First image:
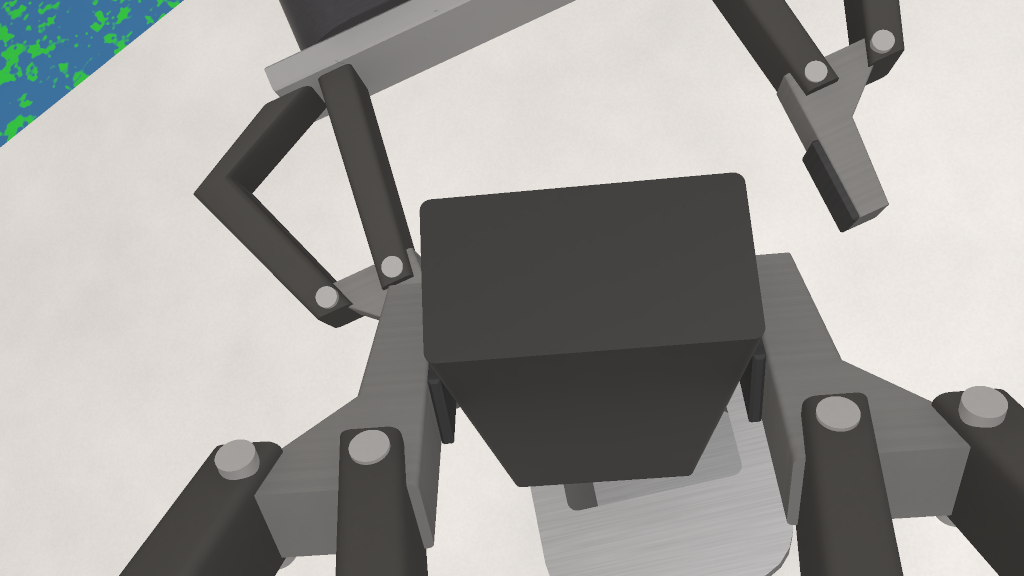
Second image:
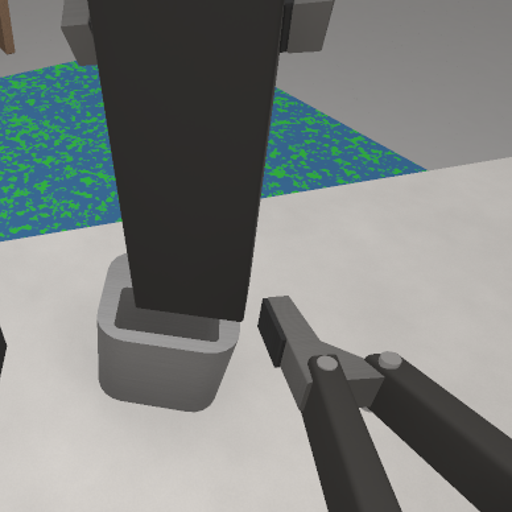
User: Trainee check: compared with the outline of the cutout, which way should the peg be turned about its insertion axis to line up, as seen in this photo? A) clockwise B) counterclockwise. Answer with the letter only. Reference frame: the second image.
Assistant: B
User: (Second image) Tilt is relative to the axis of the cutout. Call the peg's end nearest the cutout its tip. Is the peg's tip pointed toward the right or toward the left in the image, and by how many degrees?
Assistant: Toward the right, 9°
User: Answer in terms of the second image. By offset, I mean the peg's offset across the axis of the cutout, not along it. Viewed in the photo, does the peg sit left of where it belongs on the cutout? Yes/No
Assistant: No
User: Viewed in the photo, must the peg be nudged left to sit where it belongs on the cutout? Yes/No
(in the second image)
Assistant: Yes
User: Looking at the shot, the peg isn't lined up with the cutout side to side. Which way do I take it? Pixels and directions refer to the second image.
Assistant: Left
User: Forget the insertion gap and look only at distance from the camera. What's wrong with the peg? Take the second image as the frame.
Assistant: Too close to the camera.
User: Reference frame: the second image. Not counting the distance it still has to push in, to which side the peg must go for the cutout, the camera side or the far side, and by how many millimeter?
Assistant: To the far side, 1 mm.
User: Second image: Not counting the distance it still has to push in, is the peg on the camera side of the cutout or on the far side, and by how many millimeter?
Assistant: On the camera side, 1 mm.
